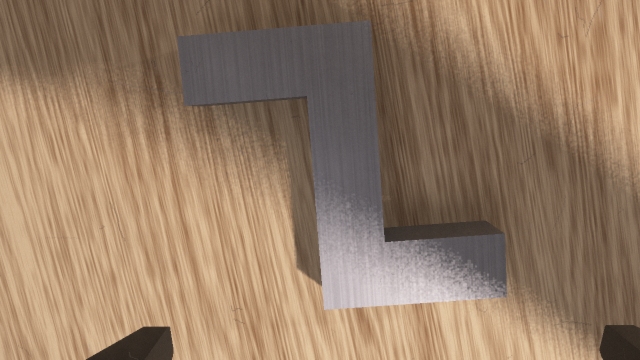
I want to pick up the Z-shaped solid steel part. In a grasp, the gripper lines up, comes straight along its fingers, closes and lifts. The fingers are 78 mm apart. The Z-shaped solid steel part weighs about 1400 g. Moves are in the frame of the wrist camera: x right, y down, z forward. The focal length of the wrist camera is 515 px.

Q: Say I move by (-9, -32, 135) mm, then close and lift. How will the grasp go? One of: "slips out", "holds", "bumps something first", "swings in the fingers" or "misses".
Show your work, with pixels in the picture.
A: Open fingertips: (239, 172) and (415, 171)
Their height above the table: 17 mm
Way in: clear.
The fingers overlap it by 12 mm from their tips.
Width at the pads: 28 mm
Once gripped, the pads press on it head-on.
Weight: about 1400 g
Center of mass: (345, 167)
The pads can hold that.
Answer: holds

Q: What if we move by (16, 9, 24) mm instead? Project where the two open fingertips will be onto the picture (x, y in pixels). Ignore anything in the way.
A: (269, 345) and (611, 344)

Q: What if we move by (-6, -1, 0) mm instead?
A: (139, 335) and (569, 334)

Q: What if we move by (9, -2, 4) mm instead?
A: (226, 319) and (638, 318)

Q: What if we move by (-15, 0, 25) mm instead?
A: (140, 305) and (478, 304)
